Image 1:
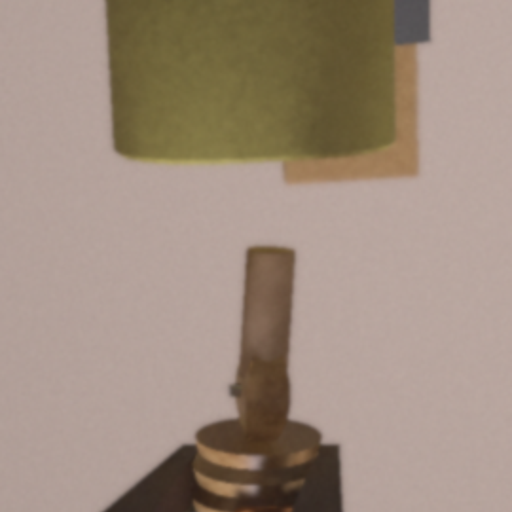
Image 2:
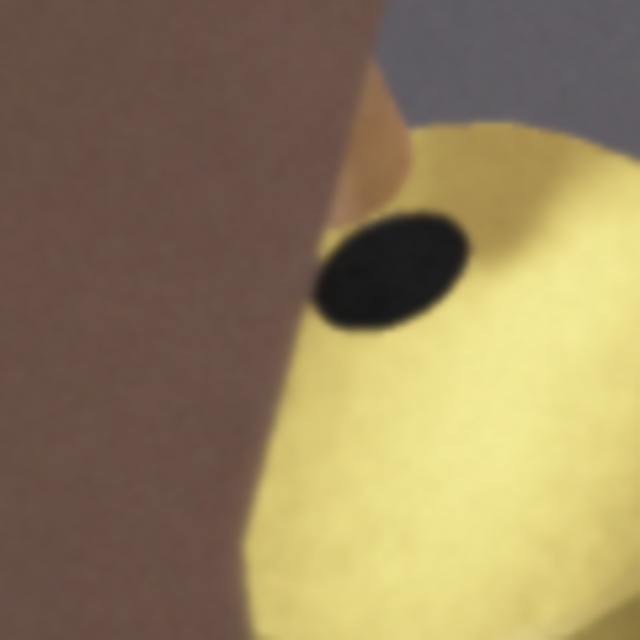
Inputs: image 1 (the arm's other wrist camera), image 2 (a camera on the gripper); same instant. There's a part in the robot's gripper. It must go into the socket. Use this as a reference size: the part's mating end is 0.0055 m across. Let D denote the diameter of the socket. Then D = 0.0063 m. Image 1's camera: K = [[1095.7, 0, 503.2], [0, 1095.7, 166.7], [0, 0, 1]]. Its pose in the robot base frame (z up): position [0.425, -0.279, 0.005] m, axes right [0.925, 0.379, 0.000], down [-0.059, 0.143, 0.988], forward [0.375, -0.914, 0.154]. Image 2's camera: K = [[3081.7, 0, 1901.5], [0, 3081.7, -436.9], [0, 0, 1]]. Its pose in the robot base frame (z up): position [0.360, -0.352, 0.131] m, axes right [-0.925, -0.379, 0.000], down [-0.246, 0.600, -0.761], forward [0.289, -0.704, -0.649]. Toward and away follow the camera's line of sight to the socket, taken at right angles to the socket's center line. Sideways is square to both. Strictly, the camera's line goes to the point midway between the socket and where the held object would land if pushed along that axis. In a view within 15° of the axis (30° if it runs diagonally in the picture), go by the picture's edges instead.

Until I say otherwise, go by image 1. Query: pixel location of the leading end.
(271, 249)

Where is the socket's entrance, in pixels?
(303, 141)

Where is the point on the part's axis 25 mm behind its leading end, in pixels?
(257, 466)

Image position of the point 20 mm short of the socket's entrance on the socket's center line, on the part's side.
(308, 310)

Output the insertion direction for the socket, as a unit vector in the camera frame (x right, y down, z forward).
[0.00, -0.99, -0.15]

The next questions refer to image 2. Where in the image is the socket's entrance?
(390, 270)

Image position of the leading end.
(341, 172)

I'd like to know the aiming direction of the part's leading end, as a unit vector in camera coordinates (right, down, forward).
[-0.08, 0.69, 0.72]

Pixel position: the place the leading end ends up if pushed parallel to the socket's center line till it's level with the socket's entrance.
(432, 347)

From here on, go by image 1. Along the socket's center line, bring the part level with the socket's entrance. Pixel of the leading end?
(267, 146)

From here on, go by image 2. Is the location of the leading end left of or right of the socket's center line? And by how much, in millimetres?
0 mm

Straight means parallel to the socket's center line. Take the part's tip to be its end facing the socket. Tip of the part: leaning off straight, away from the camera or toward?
Away

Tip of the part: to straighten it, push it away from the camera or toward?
Toward

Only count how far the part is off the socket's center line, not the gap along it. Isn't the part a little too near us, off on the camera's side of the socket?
Yes

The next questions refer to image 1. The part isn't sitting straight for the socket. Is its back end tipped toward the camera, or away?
Toward

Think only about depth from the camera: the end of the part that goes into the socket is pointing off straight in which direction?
Away from the camera

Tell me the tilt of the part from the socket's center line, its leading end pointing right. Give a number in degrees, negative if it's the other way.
5
